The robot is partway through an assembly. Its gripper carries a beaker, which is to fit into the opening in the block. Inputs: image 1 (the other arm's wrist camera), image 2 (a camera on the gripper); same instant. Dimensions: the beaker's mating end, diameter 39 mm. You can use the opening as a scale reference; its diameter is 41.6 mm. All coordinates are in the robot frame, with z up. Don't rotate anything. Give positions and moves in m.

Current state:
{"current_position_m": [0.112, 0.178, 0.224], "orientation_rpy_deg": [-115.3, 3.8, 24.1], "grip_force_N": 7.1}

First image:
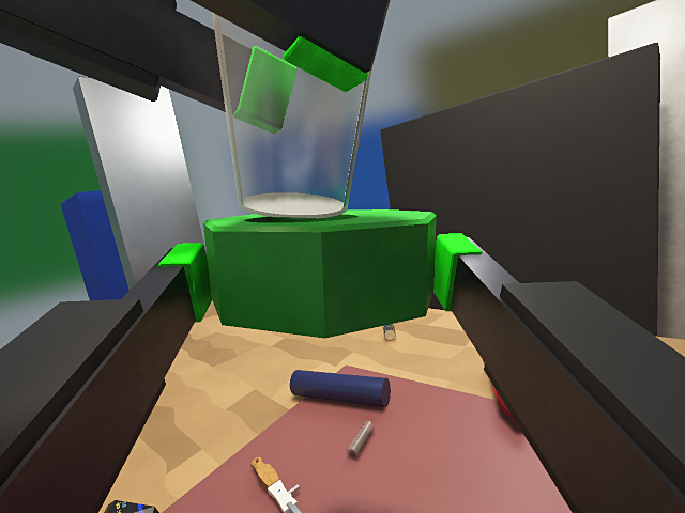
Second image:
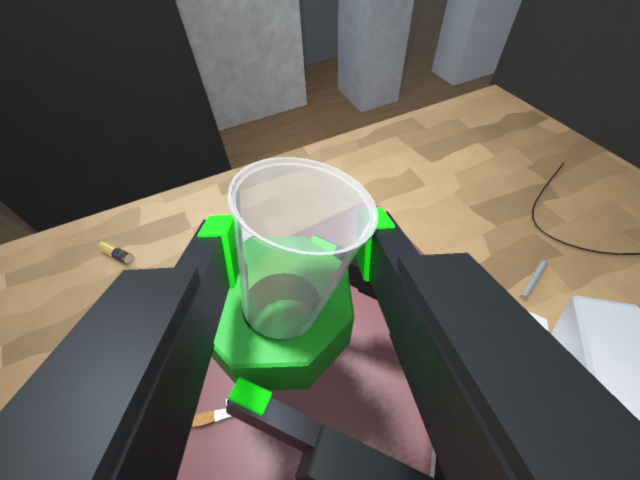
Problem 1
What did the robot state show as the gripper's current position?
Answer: [0.112, 0.178, 0.224]
